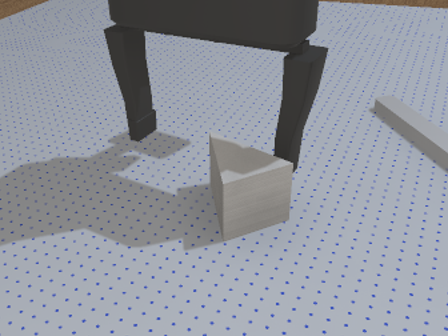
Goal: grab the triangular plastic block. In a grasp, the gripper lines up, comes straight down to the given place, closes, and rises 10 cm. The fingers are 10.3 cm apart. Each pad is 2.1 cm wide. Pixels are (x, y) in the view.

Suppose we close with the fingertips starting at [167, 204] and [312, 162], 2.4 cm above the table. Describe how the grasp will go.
It's held firmly, and lifts cleanly.
